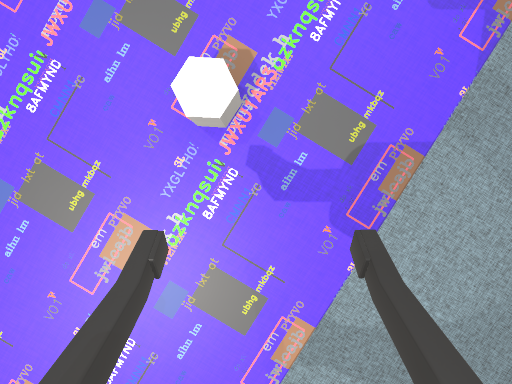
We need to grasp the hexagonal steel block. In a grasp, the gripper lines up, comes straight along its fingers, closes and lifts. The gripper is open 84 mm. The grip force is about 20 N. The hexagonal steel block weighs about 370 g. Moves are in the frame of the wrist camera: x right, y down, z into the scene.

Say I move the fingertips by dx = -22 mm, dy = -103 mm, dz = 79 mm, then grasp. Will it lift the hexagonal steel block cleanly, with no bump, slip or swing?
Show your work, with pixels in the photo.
Open fingertips: (168, 80) and (285, 79)
Their height above the table: 15 mm
Way in: clear.
The fingers overlap it by 32 mm from their tips.
Width at the pads: 43 mm
Once gripped, the pads press on it about 10° from head-on.
Weight: about 370 g
Center of mass: (209, 95)
The pads can hold that.
Answer: Yes.

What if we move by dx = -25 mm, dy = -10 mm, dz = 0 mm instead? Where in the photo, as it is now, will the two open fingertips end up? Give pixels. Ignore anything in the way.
(112, 218) and (296, 217)

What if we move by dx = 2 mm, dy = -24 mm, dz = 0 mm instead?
(170, 187) and (355, 186)
